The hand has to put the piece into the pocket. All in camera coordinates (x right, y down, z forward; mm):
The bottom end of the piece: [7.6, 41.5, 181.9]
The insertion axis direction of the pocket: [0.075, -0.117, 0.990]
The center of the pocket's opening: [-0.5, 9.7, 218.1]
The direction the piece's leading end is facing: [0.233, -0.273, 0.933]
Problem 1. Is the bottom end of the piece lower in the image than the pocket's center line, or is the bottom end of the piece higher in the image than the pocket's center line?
lower
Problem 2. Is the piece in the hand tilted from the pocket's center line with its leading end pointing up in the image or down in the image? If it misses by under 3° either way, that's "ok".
up
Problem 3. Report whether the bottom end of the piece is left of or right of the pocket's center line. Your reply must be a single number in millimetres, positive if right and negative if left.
11.1
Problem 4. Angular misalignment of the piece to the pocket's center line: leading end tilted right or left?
right
